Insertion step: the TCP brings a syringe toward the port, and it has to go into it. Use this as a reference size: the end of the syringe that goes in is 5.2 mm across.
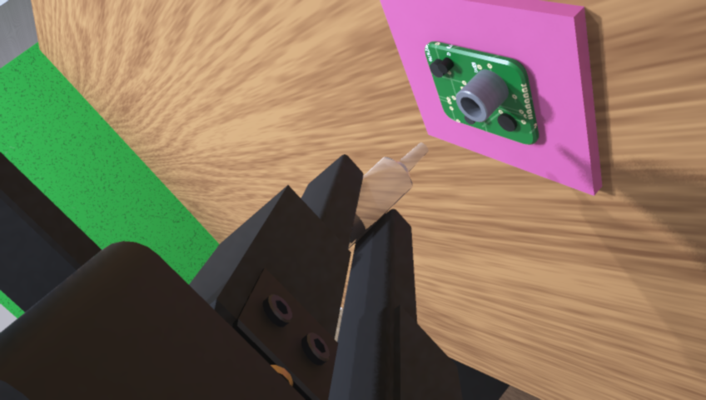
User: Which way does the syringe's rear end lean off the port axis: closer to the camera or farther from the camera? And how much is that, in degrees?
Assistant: farther, 1 degree
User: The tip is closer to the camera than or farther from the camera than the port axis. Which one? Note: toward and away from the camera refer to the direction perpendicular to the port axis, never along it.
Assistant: farther
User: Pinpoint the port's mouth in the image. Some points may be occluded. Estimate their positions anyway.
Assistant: [470, 107]
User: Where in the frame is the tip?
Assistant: [424, 147]
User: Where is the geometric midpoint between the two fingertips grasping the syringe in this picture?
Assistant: [359, 207]
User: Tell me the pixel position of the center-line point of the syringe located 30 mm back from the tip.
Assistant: [365, 203]
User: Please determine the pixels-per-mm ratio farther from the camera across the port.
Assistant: 1.6
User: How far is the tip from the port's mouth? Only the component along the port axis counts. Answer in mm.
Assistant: 18 mm
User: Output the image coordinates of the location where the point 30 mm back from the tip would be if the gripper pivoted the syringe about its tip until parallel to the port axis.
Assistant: [367, 204]
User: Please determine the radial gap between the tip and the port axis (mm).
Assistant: 11 mm
